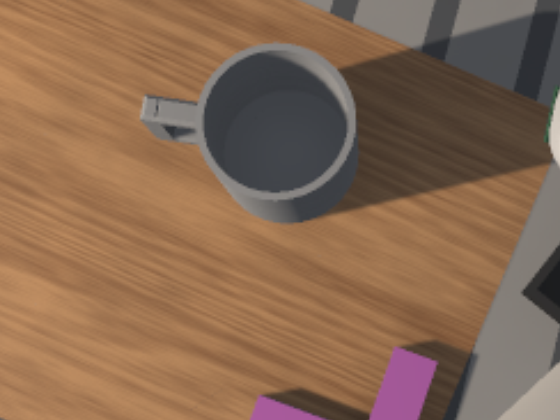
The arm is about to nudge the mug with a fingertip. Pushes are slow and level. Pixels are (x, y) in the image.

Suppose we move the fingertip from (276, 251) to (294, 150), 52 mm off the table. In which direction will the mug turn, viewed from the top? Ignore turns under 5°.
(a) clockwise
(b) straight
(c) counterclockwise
c
